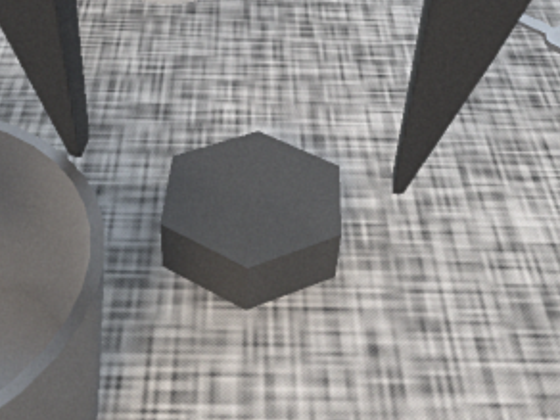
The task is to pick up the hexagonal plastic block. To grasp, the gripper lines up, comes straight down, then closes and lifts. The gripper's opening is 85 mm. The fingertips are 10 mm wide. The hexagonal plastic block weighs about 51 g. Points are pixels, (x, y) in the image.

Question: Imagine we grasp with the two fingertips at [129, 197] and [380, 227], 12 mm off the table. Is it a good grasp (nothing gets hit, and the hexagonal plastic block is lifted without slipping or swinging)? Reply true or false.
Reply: true
